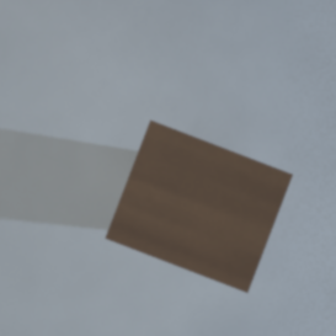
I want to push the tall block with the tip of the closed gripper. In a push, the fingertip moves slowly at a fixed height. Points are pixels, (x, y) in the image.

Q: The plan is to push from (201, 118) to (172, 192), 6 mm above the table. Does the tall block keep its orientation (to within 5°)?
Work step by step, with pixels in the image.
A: In the image, it goes mostly down.
The center of mass is at (195, 201).
The push's line passes left of the center of mass.
Pushing down, left of the center of mass, turns it counterclockwise.
Answer: No
